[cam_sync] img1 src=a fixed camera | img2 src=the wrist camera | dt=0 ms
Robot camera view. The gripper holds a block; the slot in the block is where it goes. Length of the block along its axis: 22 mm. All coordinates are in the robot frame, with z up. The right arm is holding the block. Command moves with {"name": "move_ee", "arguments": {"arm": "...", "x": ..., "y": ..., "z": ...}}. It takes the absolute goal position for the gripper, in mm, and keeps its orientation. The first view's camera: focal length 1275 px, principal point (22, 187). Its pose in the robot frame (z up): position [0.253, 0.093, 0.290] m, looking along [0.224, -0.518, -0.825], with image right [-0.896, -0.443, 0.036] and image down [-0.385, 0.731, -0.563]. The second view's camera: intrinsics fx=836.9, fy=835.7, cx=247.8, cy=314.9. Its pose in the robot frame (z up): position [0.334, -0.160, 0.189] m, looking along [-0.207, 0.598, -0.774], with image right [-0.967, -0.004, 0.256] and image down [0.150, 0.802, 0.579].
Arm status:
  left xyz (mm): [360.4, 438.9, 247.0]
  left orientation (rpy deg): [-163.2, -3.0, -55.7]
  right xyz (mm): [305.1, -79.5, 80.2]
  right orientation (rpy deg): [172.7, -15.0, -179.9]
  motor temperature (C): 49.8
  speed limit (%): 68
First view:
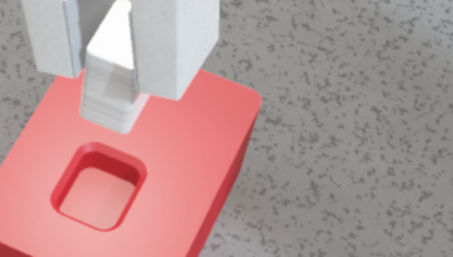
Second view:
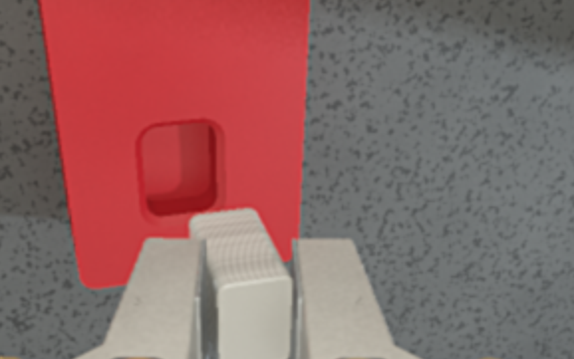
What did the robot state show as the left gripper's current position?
[360.4, 438.9, 247.0]
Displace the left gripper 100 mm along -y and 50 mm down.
{"name": "move_ee", "arguments": {"arm": "left", "x": 360.4, "y": 338.9, "z": 197.0}}
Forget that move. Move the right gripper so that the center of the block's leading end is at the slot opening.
{"name": "move_ee", "arguments": {"arm": "right", "x": 306.0, "y": -78.5, "z": 46.6}}
